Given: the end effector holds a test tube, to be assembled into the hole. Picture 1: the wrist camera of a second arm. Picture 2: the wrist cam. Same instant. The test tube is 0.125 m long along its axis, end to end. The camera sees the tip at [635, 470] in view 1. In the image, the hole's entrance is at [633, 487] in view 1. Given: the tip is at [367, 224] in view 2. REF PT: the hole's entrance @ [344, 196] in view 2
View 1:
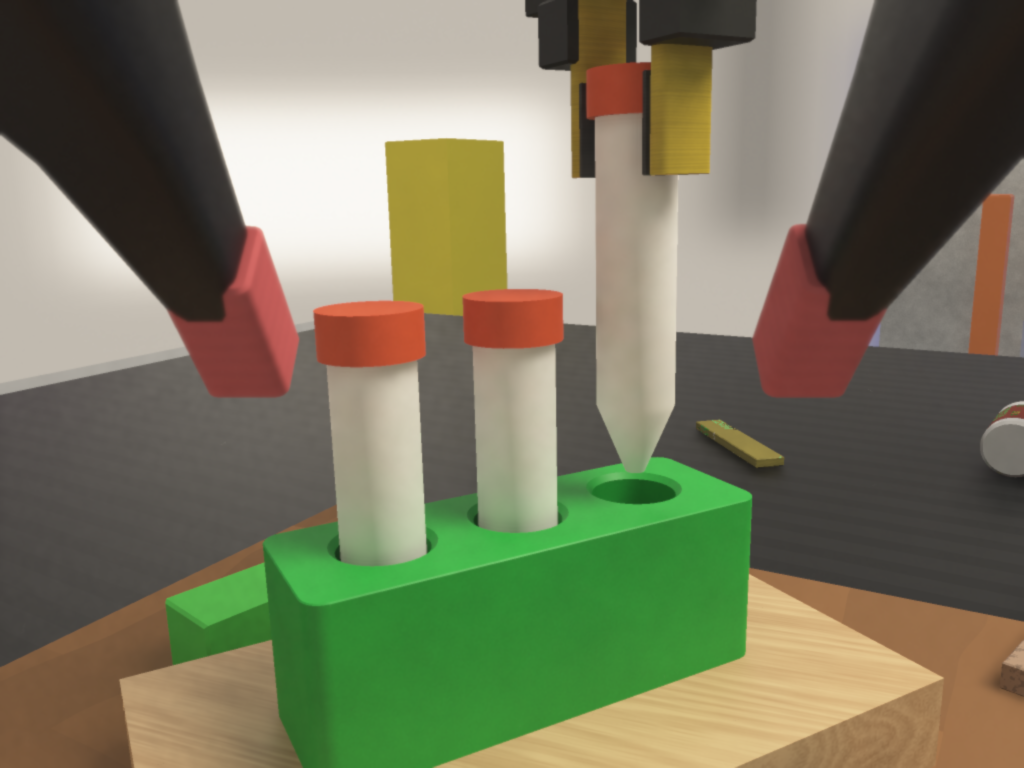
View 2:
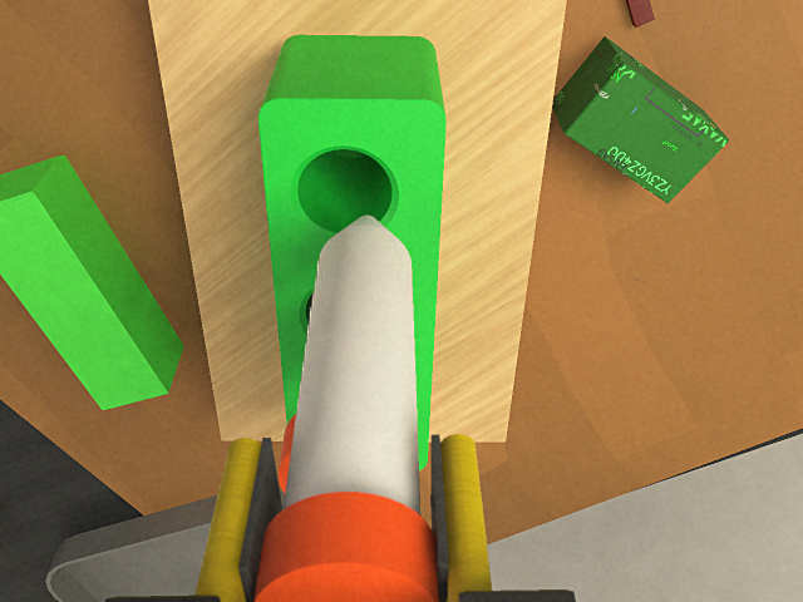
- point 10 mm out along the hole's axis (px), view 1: [633, 459]
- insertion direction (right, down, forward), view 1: [0.02, 0.97, 0.23]
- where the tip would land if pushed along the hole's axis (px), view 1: [634, 495]
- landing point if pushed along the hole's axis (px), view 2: [367, 209]
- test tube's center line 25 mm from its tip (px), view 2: [364, 272]
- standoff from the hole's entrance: 8.9 mm
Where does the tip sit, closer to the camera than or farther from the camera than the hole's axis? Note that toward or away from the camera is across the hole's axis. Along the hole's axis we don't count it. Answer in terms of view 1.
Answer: closer
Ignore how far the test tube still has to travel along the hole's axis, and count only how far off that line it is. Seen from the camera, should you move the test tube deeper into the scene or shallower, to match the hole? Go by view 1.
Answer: Deeper
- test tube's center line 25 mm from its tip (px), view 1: [635, 396]
